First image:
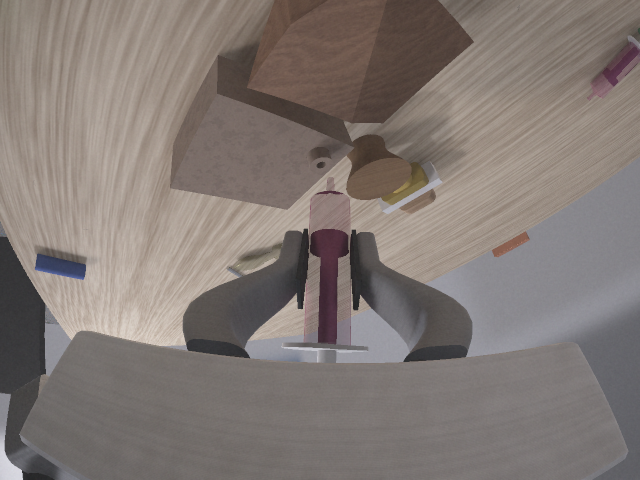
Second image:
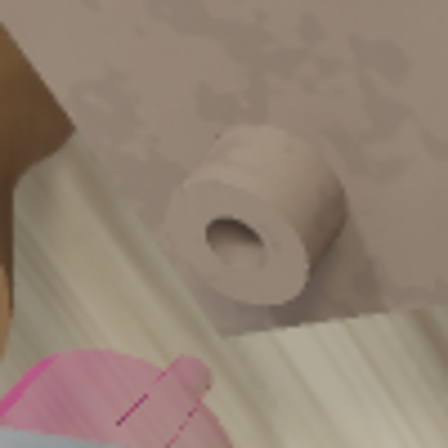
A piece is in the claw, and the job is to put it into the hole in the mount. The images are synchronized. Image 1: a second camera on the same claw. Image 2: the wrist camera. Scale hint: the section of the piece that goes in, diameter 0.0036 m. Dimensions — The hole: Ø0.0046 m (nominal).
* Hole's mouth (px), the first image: (321, 165)
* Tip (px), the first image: (330, 178)
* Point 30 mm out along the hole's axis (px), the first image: (338, 222)
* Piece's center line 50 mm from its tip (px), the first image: (328, 294)
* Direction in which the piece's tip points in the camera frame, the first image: [0.03, -0.91, 0.41]
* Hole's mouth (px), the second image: (236, 244)
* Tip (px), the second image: (192, 374)
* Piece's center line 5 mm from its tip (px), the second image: (162, 412)
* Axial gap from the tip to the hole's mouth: 10 mm
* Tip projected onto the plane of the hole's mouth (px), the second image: (259, 276)
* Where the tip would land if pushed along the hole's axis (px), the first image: (324, 161)
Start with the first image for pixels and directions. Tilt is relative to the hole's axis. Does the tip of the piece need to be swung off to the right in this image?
No.
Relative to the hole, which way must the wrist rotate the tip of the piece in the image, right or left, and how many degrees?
Left, 15 degrees
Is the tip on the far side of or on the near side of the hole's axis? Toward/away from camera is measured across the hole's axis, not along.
Near side
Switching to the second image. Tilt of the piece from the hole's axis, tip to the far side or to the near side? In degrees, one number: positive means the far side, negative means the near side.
15
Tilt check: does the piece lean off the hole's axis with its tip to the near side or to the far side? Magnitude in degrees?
Far side, 15°
